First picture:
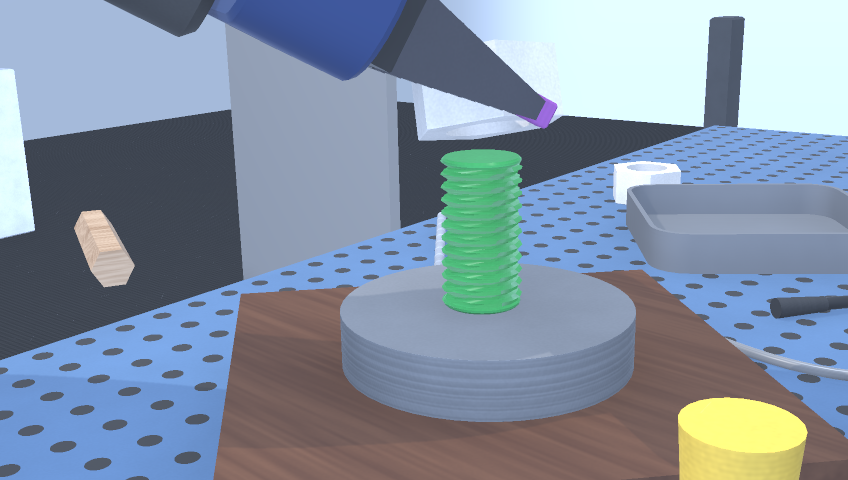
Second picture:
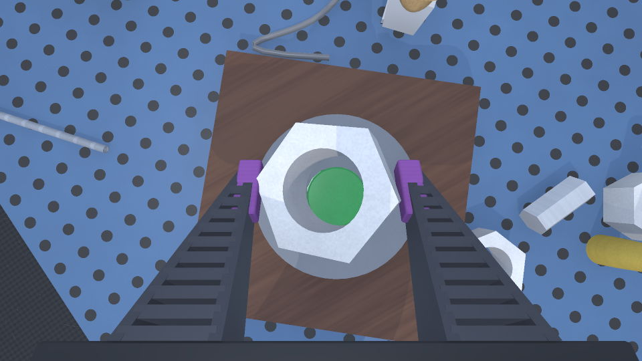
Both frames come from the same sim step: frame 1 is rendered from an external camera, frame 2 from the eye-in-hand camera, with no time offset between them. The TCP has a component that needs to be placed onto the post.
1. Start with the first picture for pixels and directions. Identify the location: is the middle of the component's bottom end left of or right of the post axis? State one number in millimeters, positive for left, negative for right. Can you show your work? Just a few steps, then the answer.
Leading end at (488, 128), post at (481, 156)
Gap along the axis ≈ 7.8 mm
Pushed straight on, it lands at (488, 155)
Its miss has a component of 7.5 px right
Scale that way ≈ 3.47 px/mm
Offset = 7.5 / 3.47 = 2.2 mm
Answer: -2.2
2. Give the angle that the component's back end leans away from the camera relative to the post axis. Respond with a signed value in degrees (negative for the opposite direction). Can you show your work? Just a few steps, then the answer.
If it were straight, the component would be seen about 81° from end-on
It's seen about 97° from end-on
Its back end leans 97 - 81 = 16° away from the camera, so its leading end points toward the camera
Answer: 16
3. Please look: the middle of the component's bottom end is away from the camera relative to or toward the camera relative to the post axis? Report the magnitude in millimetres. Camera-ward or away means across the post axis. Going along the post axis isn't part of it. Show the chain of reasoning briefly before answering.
Leading end at (488, 128), post at (481, 156)
Gap along the axis ≈ 7.8 mm
Pushed straight on, it lands at (488, 155)
Its miss has a component of 0.4 px away from the camera
Scale that way ≈ 0.63 px/mm
Offset = 0.4 / 0.63 = 0.6 mm
Answer: Away, 0.6 mm
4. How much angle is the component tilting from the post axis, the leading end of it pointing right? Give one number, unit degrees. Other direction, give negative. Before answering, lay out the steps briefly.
Leading end at (488, 128)
10 mm back along its center line: (484, 94)
If it were straight, that would be at (488, 93)
The difference has a component of 4.1 px left
At about 3.51 px/mm, that's 4.1 / 3.51 = 1.2 mm
Its back end leans asin(1.2 / 10) = 7° that way, so its leading end points right
Answer: 7
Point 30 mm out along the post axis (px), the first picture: (480, 50)
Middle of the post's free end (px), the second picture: (336, 196)
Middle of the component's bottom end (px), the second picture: (338, 190)
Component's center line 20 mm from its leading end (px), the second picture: (321, 190)
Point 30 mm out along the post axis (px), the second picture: (342, 196)
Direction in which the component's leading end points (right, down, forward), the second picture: [0.30, 0.03, 0.95]
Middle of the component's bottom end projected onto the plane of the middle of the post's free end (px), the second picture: (337, 190)
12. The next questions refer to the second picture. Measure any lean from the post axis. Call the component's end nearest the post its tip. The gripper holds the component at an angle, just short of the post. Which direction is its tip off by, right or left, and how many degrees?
Right, 18 degrees
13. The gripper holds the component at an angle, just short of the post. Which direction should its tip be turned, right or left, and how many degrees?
Left, 18 degrees
